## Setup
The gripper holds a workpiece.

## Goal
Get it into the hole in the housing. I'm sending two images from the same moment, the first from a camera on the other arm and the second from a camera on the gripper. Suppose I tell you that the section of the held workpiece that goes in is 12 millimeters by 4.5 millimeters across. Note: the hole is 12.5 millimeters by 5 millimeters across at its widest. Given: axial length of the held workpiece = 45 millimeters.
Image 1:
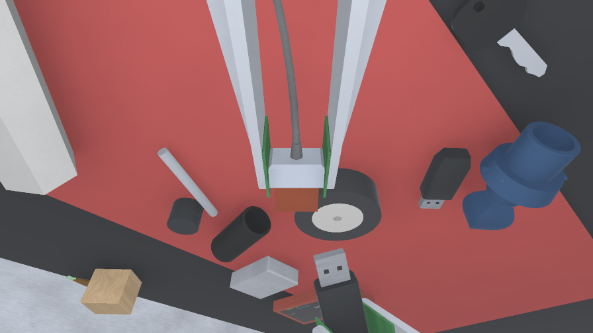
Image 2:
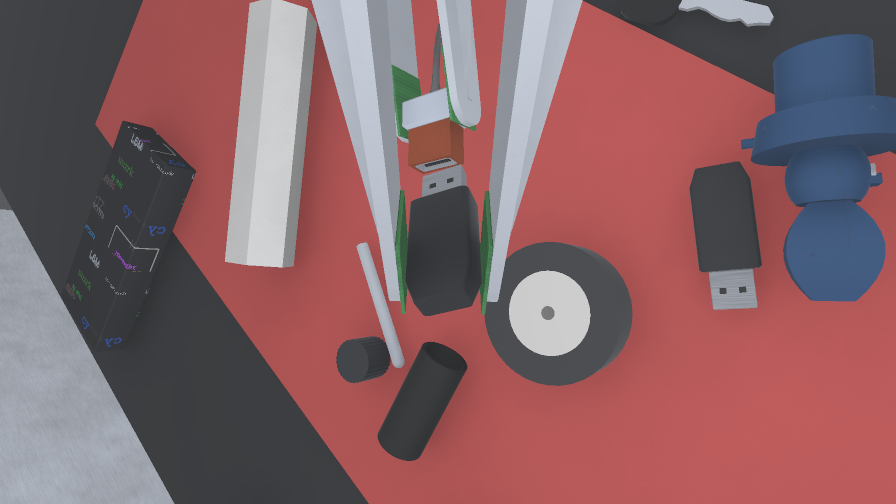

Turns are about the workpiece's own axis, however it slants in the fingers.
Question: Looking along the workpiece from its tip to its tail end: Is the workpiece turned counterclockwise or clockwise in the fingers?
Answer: Clockwise
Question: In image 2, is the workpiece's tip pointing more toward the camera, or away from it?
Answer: Away
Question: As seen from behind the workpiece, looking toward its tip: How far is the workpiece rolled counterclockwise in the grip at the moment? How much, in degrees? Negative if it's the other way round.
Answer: 23
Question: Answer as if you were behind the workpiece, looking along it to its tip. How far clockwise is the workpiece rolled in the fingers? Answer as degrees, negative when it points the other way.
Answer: -23
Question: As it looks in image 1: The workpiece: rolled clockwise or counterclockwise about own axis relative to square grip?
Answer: Clockwise
